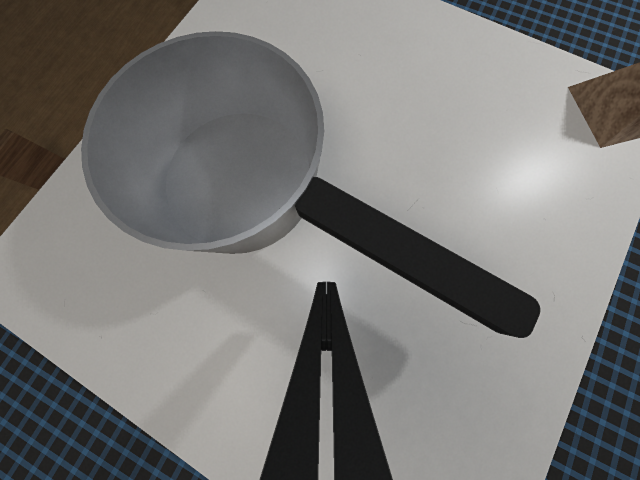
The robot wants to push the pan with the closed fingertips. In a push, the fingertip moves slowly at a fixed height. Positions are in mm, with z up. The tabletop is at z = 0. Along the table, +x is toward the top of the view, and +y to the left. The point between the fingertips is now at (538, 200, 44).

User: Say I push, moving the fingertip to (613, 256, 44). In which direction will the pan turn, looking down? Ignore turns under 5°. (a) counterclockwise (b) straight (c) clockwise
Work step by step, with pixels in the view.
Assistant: The push goes from (326, 285) to (236, 165).
In the view, it goes mostly up.
The center of mass is at (237, 169). Projected to the push's height, it's at (227, 155).
The push's line passes through the center of mass.
Pushing up, through the center of mass, slides it with almost no turn.
Answer: b
